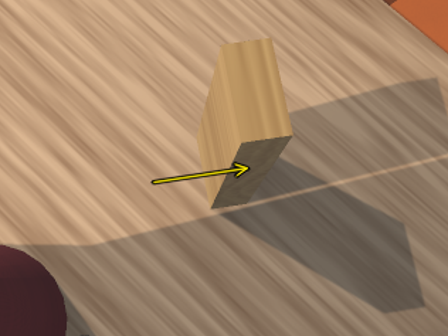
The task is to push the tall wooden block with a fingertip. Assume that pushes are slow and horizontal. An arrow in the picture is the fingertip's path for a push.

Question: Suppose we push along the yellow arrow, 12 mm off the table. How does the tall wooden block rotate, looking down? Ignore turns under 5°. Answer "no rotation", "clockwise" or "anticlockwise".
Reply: anticlockwise
